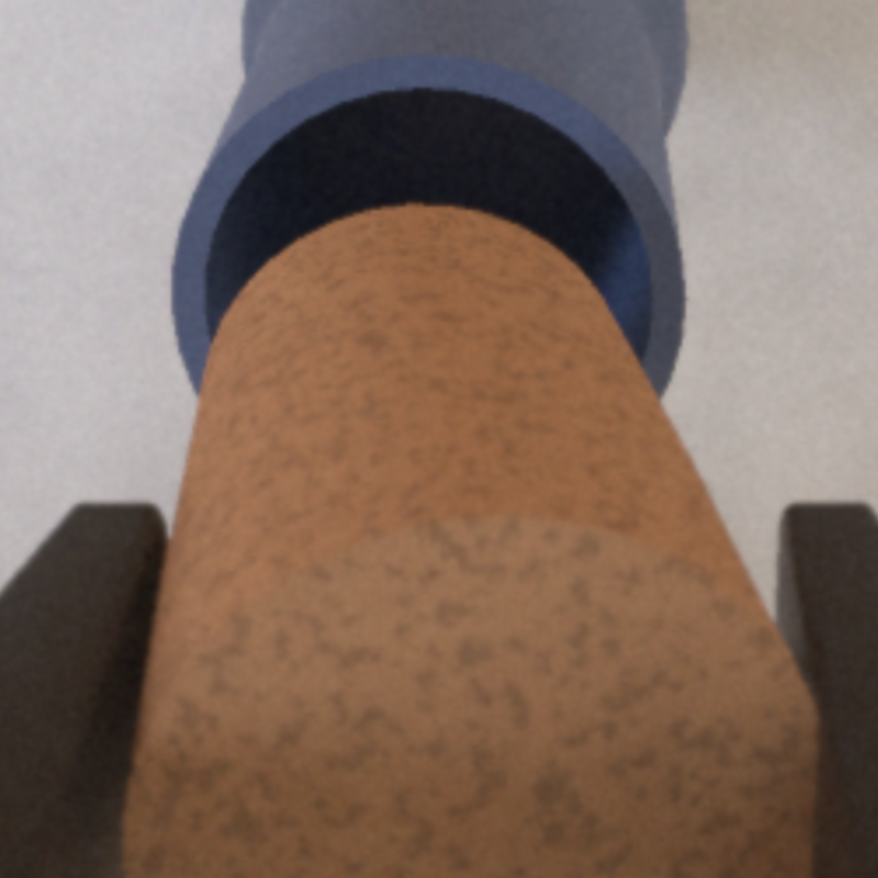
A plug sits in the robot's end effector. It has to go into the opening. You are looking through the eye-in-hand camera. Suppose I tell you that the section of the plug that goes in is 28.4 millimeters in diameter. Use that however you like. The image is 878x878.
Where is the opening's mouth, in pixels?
(428, 303)
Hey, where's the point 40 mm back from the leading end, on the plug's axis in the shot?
(475, 782)
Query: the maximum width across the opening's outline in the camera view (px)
449 px
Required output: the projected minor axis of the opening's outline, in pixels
415 px
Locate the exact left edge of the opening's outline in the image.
(205, 272)
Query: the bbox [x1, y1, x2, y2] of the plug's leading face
[201, 206, 630, 597]
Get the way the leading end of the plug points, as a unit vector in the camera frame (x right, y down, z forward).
[-0.12, -0.35, 0.93]
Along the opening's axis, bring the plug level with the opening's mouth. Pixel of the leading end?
(428, 331)
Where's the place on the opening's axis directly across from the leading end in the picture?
(418, 378)
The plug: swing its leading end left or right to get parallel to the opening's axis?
right
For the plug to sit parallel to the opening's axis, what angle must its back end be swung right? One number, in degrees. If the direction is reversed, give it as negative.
-7
